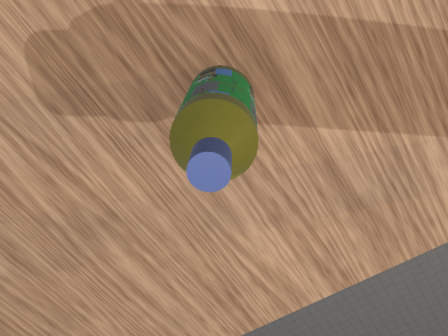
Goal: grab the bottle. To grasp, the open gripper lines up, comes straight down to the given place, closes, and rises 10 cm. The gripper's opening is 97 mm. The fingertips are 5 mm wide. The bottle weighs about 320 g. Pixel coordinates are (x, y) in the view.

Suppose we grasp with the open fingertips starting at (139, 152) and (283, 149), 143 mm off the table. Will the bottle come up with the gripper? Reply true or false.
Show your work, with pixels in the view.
Way in: clear.
The fingers overlap it by 25 mm from their tips.
Width at the pads: 27 mm
Once gripped, the pads press on it head-on.
Weight: about 320 g
Center of mass: (217, 121), 4 mm horizontally from the middle of where it's gripped
The pads can hold that.
Answer: true
